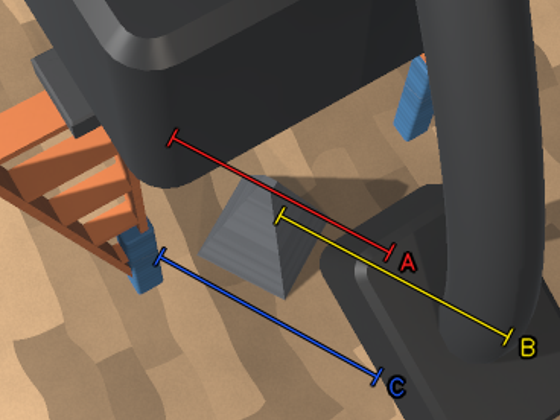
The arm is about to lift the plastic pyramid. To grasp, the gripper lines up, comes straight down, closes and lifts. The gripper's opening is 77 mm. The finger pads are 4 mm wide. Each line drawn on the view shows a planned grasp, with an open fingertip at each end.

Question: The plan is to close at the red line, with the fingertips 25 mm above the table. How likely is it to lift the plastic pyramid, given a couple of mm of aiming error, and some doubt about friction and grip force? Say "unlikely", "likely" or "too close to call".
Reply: likely
